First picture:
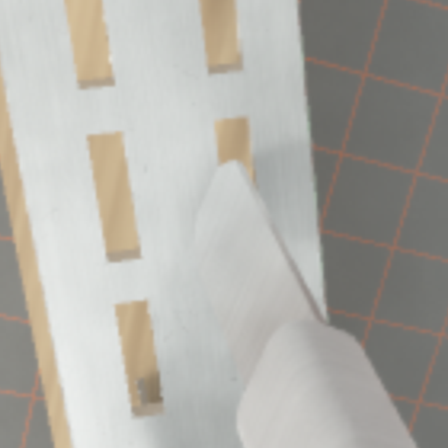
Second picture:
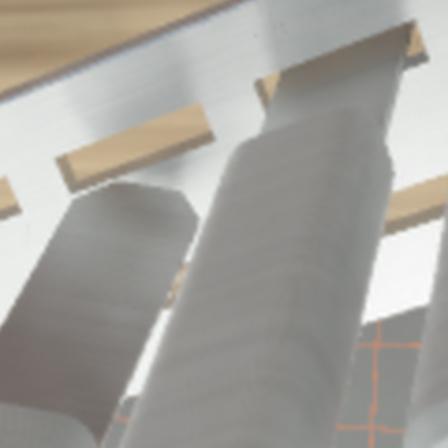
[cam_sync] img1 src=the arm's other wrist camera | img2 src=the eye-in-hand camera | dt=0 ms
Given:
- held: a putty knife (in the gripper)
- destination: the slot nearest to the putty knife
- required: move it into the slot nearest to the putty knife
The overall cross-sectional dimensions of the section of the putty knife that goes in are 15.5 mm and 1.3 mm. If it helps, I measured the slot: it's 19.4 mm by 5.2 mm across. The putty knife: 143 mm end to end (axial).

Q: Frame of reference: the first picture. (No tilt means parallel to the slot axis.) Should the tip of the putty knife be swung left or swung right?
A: It should be swung right.

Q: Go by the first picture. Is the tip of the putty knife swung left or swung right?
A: It's swung left.

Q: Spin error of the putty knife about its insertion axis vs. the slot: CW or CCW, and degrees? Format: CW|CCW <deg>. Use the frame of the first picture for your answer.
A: CW 30

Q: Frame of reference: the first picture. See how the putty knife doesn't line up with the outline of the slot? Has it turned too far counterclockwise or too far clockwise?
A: clockwise

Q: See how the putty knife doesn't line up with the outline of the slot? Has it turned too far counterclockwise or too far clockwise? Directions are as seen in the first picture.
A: clockwise

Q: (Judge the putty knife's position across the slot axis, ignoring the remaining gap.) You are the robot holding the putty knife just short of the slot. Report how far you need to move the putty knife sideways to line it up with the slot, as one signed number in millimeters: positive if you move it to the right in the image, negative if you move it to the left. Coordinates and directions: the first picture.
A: +5 mm

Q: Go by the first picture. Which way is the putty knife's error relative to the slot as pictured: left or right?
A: Left

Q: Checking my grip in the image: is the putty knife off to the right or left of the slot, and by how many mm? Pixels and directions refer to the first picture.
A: Left, 5 mm
